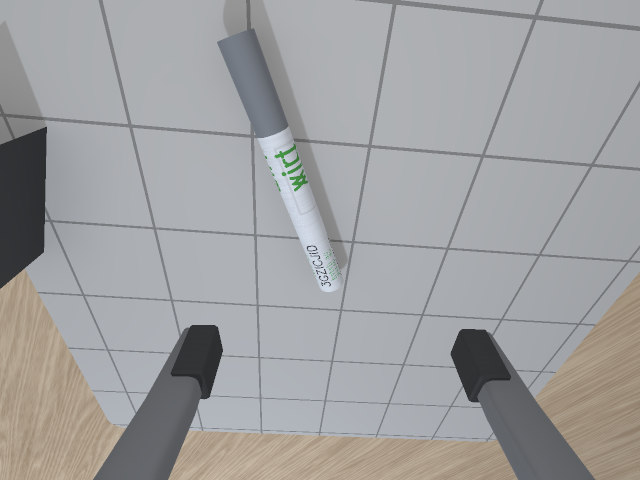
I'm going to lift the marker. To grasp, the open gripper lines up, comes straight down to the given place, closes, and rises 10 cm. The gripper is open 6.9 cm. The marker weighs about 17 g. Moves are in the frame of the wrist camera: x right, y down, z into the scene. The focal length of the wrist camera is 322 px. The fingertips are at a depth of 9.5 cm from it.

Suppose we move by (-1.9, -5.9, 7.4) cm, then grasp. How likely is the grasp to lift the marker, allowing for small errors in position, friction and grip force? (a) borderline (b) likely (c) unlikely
a

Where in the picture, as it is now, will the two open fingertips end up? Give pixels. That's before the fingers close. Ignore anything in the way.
(227, 183) and (359, 186)

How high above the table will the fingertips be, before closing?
0.7 cm

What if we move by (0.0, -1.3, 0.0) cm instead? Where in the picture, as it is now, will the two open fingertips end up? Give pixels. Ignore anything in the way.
(221, 293) and (453, 297)

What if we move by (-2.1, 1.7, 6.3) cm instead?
(218, 333) and (358, 335)

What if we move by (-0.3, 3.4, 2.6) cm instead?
(234, 408) and (417, 410)

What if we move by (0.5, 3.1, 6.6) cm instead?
(271, 360) and (409, 362)

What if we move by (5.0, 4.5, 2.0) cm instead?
(378, 448) and (569, 449)

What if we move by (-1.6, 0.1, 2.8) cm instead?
(201, 318) and (382, 321)

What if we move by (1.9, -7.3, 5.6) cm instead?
(297, 145) and (443, 149)

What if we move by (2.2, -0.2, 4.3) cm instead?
(302, 302) and (463, 305)
